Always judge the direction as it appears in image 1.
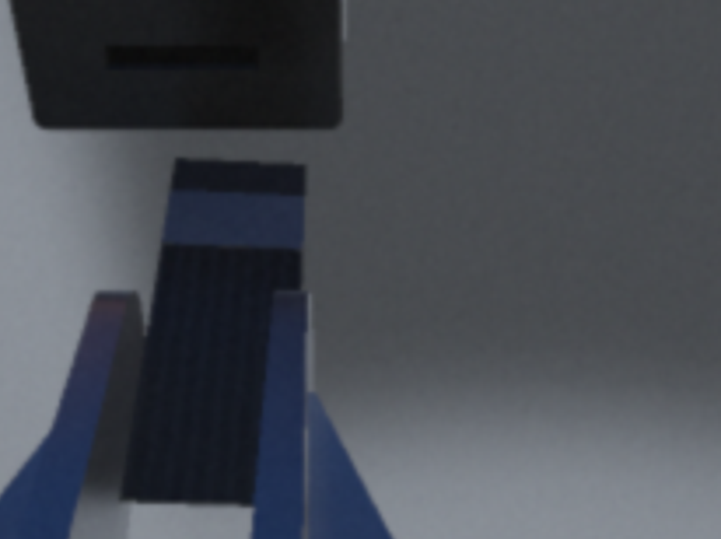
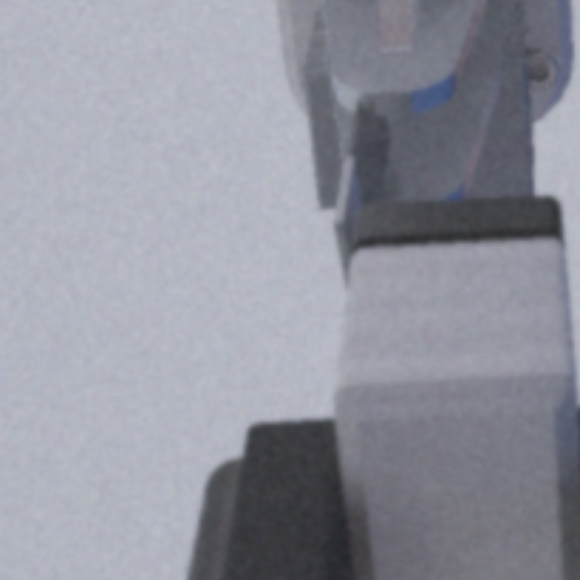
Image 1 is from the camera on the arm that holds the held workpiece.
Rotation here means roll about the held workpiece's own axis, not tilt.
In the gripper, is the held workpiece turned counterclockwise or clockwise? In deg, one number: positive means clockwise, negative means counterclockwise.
4
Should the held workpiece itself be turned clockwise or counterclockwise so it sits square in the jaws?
counterclockwise
